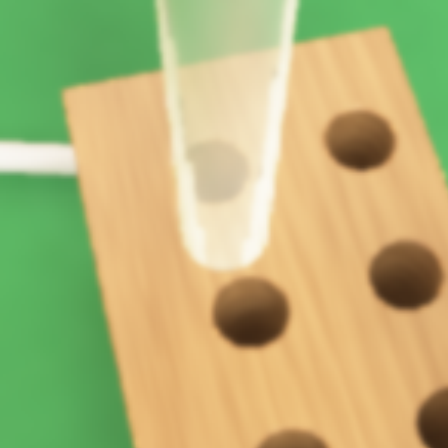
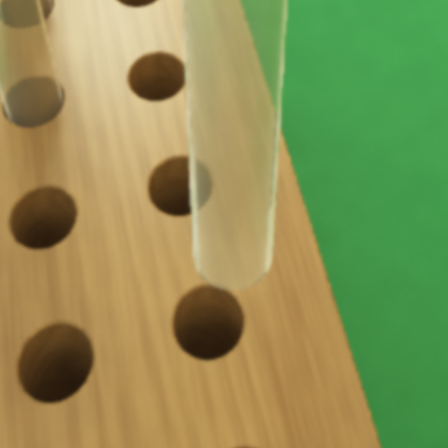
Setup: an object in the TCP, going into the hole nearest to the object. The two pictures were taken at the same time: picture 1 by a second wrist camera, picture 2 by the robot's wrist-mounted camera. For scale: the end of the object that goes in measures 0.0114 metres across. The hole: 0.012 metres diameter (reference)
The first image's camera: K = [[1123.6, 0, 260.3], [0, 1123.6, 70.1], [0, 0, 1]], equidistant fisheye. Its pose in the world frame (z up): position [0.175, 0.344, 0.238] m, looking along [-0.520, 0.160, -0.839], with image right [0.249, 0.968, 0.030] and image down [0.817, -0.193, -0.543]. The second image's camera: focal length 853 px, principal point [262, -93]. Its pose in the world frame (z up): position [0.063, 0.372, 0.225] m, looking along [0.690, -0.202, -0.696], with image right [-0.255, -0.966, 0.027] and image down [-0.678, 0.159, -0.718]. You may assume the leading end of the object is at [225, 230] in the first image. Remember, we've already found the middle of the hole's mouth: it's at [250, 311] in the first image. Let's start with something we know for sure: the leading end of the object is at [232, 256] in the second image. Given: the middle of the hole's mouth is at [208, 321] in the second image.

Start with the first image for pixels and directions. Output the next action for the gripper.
Tilt the object's upper end 7 deg further from the camera, pivoting on its tip. Move the object 0.40 cm to the right and 0.09 cm nearer to the camera. Then slide it straight in.
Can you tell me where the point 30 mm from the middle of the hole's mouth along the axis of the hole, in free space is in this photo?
[255, 230]
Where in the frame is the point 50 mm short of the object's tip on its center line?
[225, 63]
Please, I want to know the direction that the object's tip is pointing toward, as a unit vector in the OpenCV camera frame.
[-0.03, 0.44, 0.90]
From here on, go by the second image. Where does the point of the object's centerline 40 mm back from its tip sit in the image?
[234, 67]
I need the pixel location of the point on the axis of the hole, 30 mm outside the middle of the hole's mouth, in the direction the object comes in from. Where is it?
[205, 241]
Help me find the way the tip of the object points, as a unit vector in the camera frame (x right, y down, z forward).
[-0.03, 0.80, 0.60]
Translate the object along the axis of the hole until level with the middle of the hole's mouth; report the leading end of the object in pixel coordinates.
[232, 327]
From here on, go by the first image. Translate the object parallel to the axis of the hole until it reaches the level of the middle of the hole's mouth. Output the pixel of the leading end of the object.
[224, 304]
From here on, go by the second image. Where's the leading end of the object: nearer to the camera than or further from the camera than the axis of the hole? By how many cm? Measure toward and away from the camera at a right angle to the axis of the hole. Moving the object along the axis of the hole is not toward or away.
Nearer, 0.12 cm
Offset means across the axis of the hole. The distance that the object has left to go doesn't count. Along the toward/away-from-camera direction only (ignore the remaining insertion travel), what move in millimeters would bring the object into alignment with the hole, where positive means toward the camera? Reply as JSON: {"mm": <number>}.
{"mm": -1.2}
